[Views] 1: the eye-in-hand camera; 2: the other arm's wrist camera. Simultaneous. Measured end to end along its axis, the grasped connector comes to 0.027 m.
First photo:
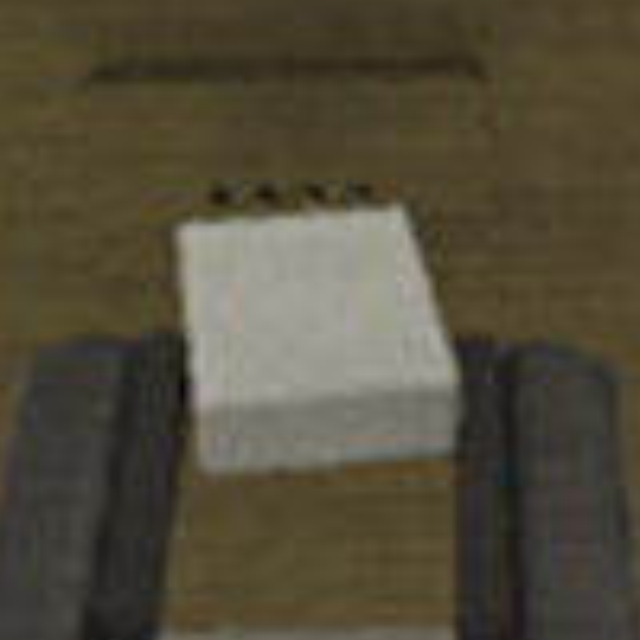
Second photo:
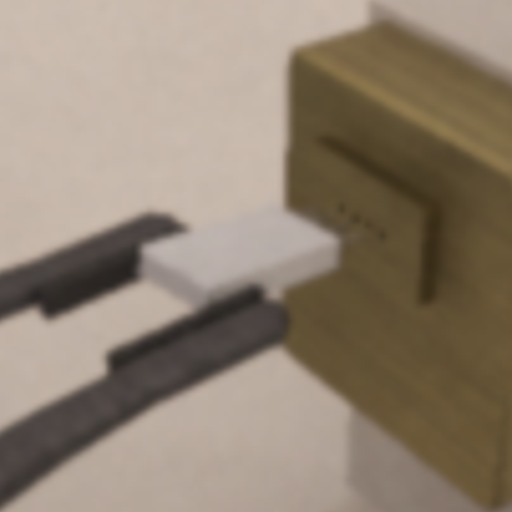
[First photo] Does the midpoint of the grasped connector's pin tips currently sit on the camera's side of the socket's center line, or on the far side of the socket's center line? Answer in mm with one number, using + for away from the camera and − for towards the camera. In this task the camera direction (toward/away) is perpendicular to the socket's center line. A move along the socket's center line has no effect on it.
-1.3

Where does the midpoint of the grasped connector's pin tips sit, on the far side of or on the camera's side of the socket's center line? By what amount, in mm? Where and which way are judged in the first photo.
Camera's side, 1.3 mm

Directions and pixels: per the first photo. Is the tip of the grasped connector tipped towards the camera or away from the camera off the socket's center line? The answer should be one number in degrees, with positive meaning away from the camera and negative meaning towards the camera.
8

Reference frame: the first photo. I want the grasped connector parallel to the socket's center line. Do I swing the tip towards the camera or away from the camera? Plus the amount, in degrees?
Towards, 8°

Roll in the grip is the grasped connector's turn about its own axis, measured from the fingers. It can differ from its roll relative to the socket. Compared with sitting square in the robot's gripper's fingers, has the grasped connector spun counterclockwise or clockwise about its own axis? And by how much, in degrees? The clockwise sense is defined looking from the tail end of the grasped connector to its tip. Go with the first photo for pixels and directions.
Counterclockwise, 3°

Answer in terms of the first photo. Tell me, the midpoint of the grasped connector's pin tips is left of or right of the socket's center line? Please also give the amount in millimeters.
Left, 0.2 mm
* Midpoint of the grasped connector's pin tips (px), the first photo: (284, 206)
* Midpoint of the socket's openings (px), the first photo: (289, 198)
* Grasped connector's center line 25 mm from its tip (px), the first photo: (326, 412)
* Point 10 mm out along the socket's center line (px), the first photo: (279, 290)
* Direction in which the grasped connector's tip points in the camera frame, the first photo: [-0.13, -0.33, 0.94]
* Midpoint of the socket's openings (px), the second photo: (361, 222)
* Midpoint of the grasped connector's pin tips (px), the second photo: (339, 221)
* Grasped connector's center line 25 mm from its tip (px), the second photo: (183, 278)
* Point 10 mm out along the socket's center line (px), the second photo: (295, 247)
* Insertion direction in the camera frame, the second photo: [0.80, -0.25, 0.54]
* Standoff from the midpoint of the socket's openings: 3.5 mm
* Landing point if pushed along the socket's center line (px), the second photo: (361, 213)
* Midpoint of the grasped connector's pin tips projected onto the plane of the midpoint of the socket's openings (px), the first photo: (287, 176)

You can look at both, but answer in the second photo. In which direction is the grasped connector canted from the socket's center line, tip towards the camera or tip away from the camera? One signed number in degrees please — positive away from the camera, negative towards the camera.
10

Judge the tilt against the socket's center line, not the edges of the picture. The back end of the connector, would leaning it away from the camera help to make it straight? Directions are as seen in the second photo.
Yes
